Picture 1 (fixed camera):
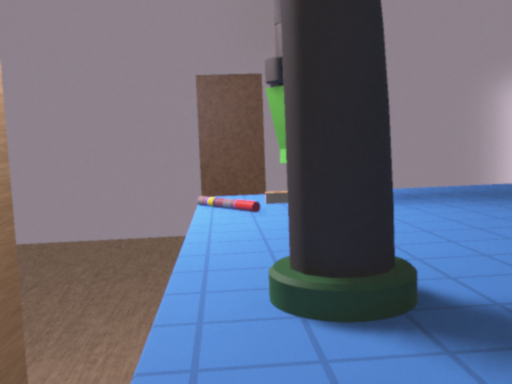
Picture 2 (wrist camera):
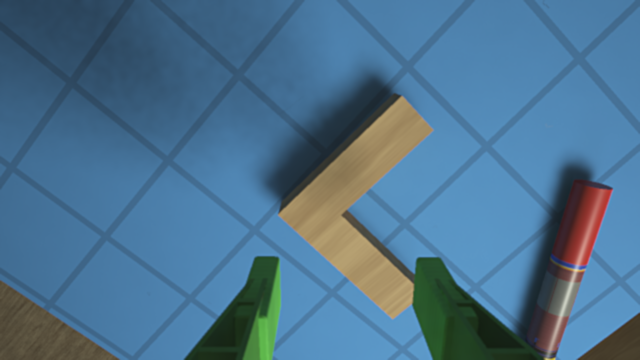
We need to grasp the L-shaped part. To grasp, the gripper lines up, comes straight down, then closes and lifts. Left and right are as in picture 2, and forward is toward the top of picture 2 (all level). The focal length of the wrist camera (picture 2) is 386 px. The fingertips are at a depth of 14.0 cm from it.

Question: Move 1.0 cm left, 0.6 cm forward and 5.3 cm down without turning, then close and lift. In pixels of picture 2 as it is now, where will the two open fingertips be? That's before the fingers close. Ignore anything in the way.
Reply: (271, 211) and (369, 212)

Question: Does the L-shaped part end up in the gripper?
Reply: Yes.
